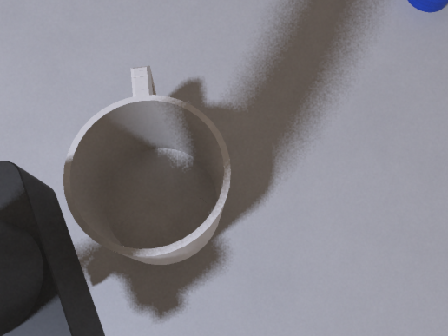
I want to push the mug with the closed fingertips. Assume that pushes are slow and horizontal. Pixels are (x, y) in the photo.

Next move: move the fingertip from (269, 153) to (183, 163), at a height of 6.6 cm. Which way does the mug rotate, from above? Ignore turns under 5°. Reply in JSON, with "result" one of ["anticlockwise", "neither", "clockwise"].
{"result": "neither"}
